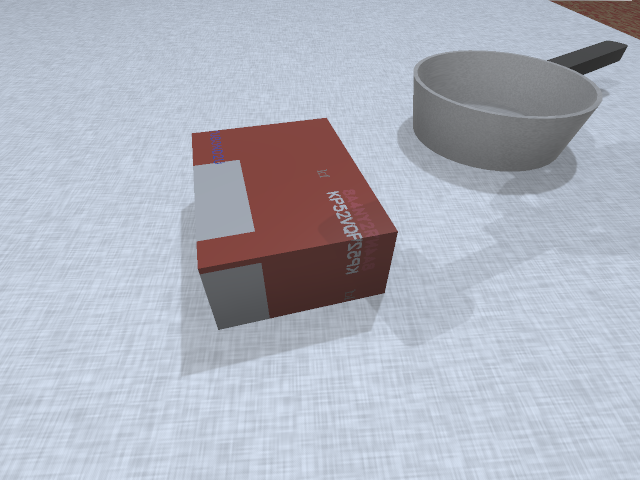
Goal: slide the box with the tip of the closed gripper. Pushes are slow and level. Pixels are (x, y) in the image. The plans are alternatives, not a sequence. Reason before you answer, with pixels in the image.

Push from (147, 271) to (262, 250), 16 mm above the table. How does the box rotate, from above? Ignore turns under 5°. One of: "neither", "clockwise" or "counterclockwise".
Center of mass: (280, 207)
Looking along the push, its line passes 25 mm right of the center of mass.
Pushing on the right turns it counterclockwise.
Answer: counterclockwise

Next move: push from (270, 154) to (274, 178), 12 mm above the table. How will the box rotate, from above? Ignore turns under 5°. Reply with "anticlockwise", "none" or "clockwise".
Center of mass: (280, 207)
The line of the push goes through the center of mass.
That leaves almost no lever to turn it.
Answer: none

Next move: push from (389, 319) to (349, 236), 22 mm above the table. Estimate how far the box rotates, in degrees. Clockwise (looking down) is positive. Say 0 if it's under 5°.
Center of mass: (280, 207)
Looking along the push, its line passes 31 mm right of the center of mass.
Pushing on the right turns it counterclockwise.
Answer: -16

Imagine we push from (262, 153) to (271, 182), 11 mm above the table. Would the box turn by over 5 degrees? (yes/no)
Center of mass: (280, 207)
The line of the push goes through the center of mass.
That leaves almost no lever to turn it.
Answer: no
